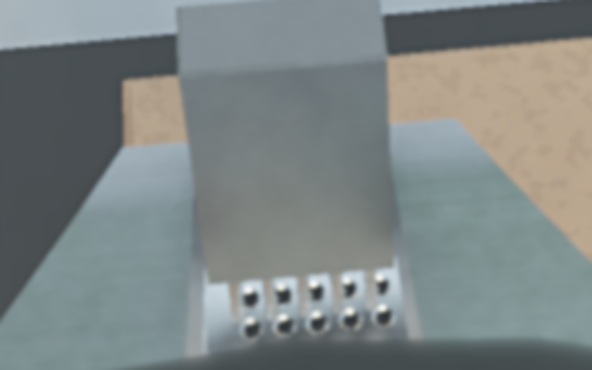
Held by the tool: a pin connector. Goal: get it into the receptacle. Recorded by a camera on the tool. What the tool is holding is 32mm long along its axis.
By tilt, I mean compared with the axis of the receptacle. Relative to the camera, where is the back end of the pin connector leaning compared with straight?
Away from the camera
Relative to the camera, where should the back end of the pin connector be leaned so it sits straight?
Toward the camera
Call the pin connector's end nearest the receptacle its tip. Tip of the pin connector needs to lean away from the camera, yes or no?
Yes
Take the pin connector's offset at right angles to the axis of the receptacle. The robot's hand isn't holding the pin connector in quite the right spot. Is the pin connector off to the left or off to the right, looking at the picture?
It's off to the left.
